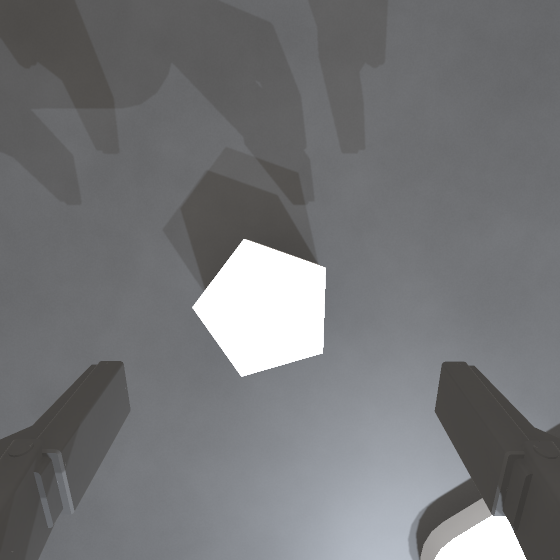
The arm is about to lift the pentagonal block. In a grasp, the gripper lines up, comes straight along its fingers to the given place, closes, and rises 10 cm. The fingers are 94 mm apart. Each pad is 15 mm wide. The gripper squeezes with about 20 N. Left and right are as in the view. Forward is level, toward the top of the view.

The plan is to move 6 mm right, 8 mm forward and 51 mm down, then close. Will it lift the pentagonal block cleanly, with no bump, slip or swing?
Yes.

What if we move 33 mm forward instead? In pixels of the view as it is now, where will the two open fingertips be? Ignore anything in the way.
(124, 279) and (440, 280)

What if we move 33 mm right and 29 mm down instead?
(245, 360) and (497, 361)
